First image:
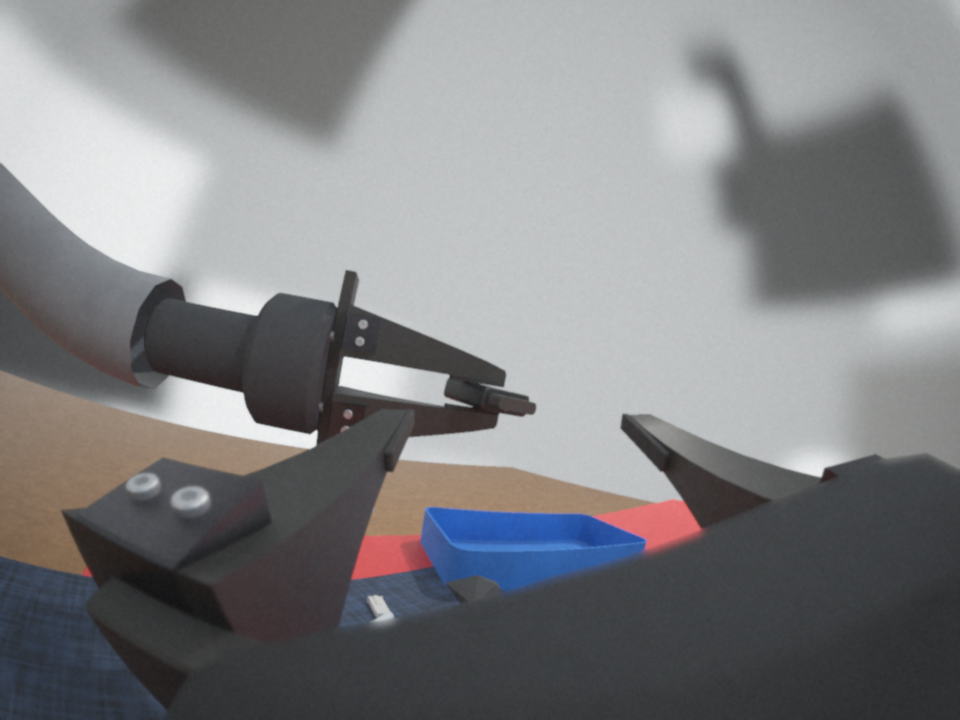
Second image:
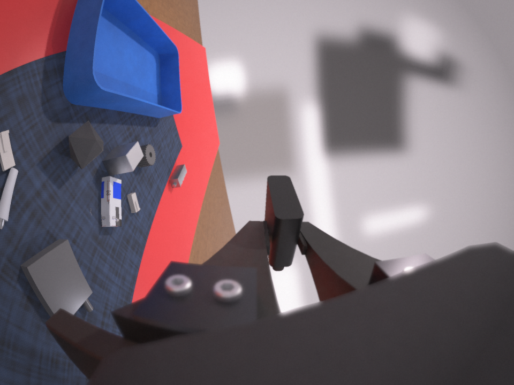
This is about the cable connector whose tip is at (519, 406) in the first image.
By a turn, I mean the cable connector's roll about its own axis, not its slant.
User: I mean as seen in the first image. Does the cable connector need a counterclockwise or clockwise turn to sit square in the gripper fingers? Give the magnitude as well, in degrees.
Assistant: 4° counterclockwise

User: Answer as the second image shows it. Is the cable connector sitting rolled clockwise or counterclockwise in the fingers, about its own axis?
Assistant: counterclockwise

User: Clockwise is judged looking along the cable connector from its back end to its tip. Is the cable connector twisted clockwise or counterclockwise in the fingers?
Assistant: counterclockwise

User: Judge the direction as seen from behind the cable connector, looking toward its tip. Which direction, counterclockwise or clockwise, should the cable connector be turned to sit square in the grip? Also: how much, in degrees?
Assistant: 4° clockwise

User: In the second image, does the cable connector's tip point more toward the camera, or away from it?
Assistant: away
